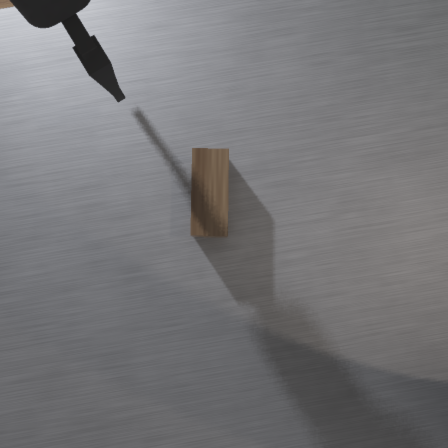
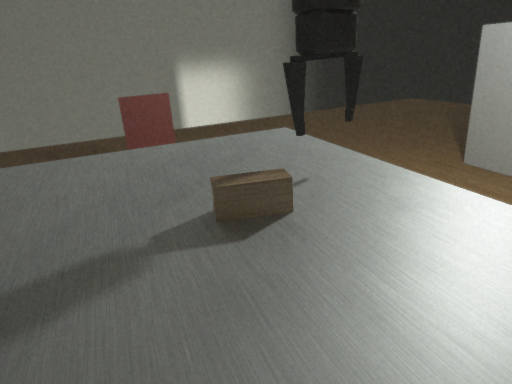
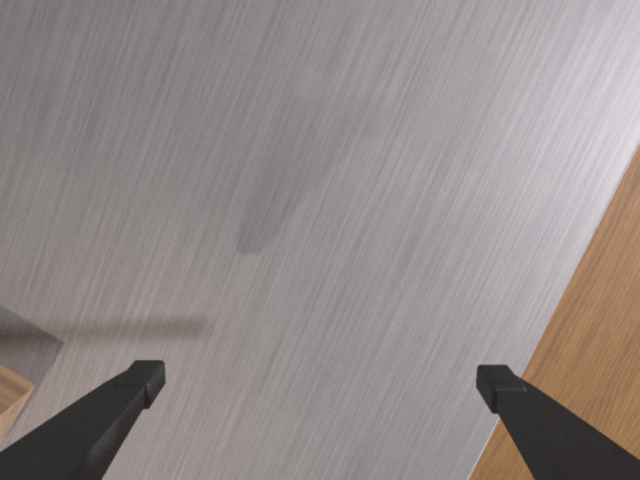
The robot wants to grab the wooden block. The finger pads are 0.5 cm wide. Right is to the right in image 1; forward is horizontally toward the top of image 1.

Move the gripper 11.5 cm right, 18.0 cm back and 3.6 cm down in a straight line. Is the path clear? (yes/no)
no
